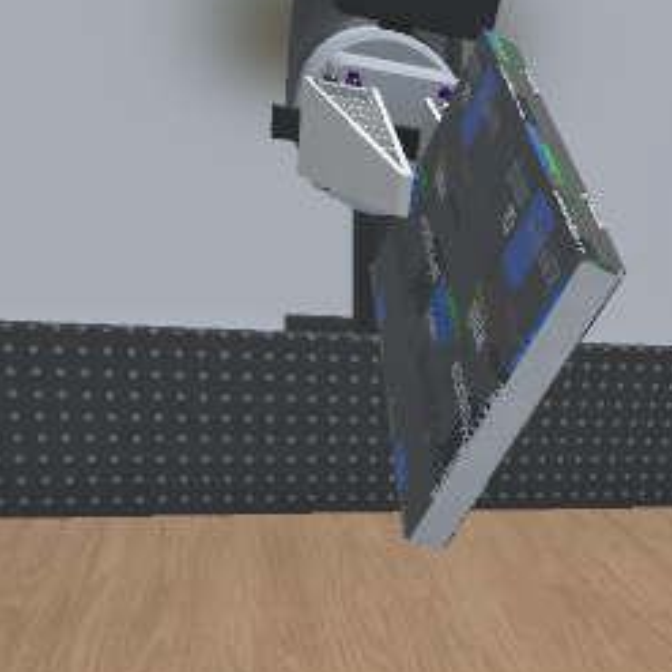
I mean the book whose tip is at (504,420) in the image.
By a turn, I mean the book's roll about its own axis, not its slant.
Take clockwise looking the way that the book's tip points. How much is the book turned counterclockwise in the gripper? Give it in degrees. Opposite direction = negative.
+16

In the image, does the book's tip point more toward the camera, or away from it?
toward

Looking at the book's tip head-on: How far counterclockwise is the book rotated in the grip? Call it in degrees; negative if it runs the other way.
-16
